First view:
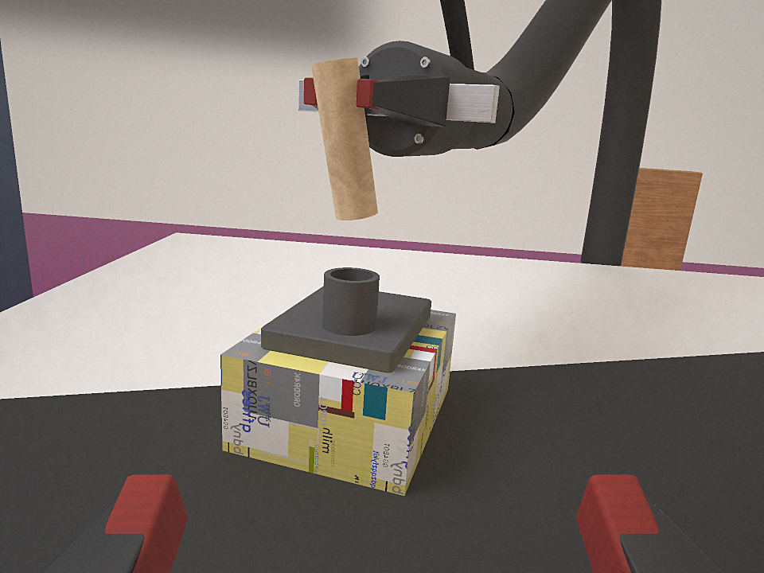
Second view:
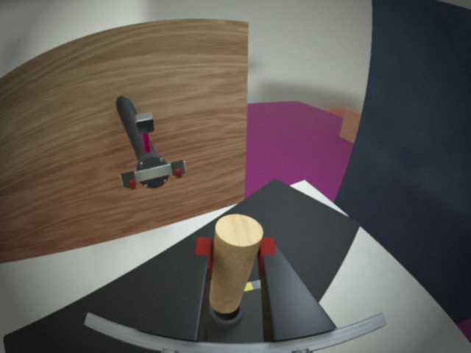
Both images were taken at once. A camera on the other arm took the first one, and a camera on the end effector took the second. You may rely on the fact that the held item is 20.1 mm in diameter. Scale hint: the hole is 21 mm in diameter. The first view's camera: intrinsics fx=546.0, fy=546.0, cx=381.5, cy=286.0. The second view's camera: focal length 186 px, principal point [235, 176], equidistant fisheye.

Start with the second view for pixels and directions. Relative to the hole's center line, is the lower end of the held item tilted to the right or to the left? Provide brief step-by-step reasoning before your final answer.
Lower end at [224, 300]
50 mm back along its center line: [234, 255]
If it were straight, that would be at [219, 267]
The difference has a component of 14.2 px to the right
At about 2.16 px/mm, that's 14.2 / 2.16 = 6.6 mm
Its back end leans asin(6.6 / 50) = 8° that way, so its lower end points to the left
So: left
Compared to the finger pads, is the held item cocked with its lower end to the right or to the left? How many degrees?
left, 8°
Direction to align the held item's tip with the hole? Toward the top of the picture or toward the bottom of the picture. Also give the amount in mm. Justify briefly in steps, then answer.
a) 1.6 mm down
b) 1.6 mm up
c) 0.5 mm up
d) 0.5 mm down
Lower end at [224, 300], hole at [226, 308]
Gap along the axis ≈ 29.1 mm
Pushed straight in, it lands at [226, 310]
Its miss has a component of 1.8 px toward the bottom of the picture
Scale that way ≈ 1.11 px/mm
Offset = 1.8 / 1.11 = 1.6 mm
So: b
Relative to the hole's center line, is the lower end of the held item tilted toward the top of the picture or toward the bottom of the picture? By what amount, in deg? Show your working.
Lower end at [224, 300]
50 mm back along its center line: [234, 255]
If it were straight, that would be at [219, 267]
The difference has a component of 13.8 px toward the top of the picture
At about 1.81 px/mm, that's 13.8 / 1.81 = 7.6 mm
Its back end leans asin(7.6 / 50) = 9° that way, so its lower end points toward the bottom of the picture
So: down, 9°
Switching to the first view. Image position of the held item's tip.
[356, 214]
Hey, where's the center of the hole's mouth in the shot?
[351, 274]
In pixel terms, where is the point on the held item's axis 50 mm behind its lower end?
[340, 103]
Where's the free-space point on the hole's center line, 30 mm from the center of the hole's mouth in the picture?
[354, 213]
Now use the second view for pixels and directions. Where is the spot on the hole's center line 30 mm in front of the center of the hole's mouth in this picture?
[224, 297]
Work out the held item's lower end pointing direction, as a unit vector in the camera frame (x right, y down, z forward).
[-0.13, 0.90, 0.43]
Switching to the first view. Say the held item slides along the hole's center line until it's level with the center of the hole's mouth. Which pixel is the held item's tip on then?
[353, 274]
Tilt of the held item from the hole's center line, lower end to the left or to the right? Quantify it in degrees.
right, 11°
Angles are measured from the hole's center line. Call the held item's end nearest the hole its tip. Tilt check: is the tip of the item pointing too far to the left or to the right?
right
